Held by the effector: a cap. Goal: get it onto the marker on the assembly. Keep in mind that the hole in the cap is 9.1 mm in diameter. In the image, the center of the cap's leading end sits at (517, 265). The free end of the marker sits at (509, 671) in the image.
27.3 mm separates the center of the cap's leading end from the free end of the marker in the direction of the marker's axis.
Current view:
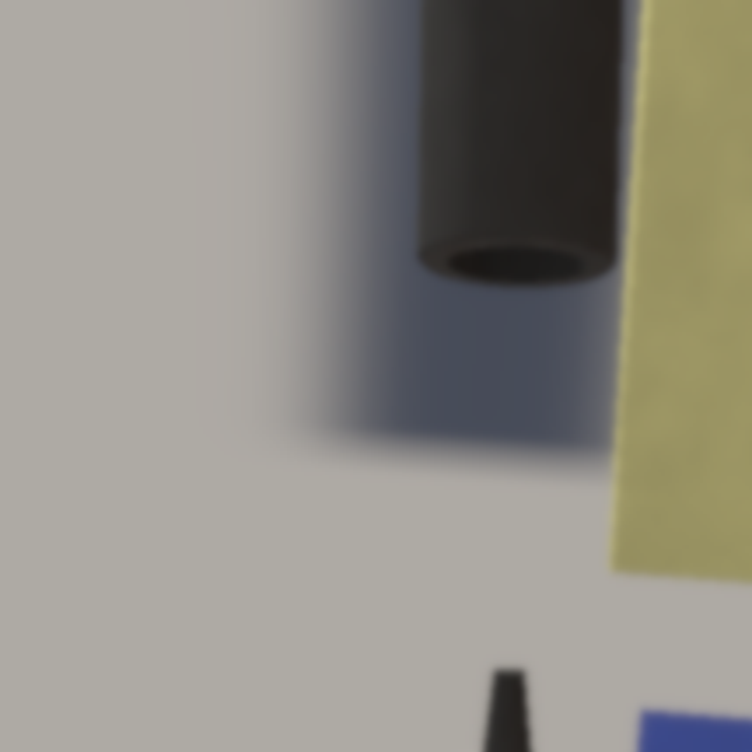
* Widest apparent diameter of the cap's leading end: 201 px
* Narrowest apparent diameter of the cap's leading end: 51 px
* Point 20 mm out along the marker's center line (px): (516, 379)
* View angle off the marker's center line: 76.9°
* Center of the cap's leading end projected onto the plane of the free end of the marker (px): (507, 685)
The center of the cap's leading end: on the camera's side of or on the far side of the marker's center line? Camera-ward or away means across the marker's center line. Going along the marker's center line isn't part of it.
Camera's side
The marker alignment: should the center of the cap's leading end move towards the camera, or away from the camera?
Away
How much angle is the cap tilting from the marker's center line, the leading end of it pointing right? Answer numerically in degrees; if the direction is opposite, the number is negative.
+0.1
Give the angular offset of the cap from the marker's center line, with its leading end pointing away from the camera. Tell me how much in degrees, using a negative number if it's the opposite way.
-14.6
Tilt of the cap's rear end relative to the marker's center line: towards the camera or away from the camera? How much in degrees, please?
Away, 14.6°
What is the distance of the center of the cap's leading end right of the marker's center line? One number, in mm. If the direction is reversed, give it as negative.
0
